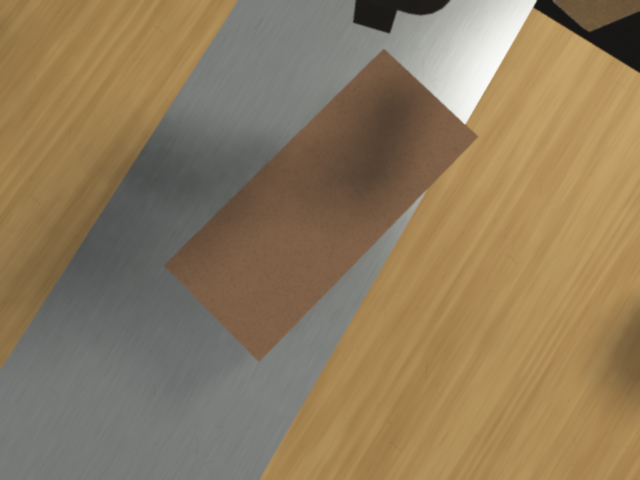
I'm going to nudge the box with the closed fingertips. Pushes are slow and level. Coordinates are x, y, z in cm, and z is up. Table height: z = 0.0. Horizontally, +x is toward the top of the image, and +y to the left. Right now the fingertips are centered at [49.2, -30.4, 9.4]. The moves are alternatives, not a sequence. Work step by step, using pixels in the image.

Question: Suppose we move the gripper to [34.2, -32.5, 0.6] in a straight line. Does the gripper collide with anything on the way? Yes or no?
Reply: Path of the gripper's tip: [373, 20] to [386, 268]
Height above the table: 9.4 cm to 0.6 cm
After 1.0 cm, a finger hits the box at [383, 48].
Answer: Yes

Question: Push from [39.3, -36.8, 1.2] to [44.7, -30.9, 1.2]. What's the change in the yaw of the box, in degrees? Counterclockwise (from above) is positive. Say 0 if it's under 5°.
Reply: Center of mass: [322, 211]
Path: [440, 204] to [366, 138]
Looking along the push, its line passes 7.2 cm right of the center of mass.
Pushing on the right turns it counterclockwise.
Answer: 35

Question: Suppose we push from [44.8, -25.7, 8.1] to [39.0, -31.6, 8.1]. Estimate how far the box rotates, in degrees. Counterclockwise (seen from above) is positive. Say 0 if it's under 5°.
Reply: Center of mass: [322, 211]
Path: [297, 100] to [391, 189]
Looking along the push, its line passes 3.5 cm left of the center of mass.
Pushing on the left turns it clockwise.
Answer: -39

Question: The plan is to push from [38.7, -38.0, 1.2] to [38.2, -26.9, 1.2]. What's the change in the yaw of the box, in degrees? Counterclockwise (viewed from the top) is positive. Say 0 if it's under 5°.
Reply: Center of mass: [322, 211]
Path: [456, 211] to [317, 218]
The line of the push goes through the center of mass.
The fingertip meets that side 47° from head-on, so it slides along it, and the force ends up right of the center of mass.
That turns it counterclockwise.
Answer: 27

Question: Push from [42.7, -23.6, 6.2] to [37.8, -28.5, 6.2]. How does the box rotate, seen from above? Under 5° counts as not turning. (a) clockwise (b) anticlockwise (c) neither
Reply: Center of mass: [322, 211]
Path: [266, 141] to [341, 213]
Looking along the push, its line passes 0.6 cm left of the center of mass.
Pushing on the left turns it clockwise.
Answer: a

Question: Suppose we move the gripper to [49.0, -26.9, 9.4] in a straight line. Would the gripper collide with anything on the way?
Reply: Path of the gripper's tip: [373, 20] to [316, 22]
Height above the table: 9.4 cm to 9.4 cm
Nothing is in the way.
Answer: No
